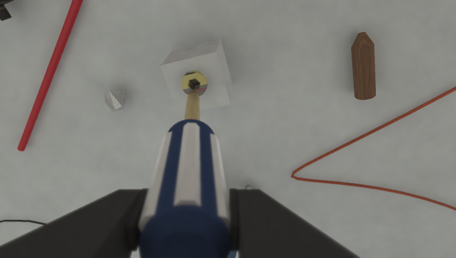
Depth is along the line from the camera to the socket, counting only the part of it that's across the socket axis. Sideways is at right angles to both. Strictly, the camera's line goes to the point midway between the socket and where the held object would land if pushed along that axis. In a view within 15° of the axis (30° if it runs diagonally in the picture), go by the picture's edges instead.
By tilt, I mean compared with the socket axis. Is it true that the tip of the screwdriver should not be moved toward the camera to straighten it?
No
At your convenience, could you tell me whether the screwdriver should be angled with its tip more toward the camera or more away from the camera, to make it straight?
Toward
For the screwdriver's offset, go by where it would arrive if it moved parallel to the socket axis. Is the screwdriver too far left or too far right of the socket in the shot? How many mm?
Right, 2.2 mm
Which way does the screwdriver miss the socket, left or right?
right
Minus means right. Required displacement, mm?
2.2 mm
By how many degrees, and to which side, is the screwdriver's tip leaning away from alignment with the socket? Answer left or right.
5 degrees, left
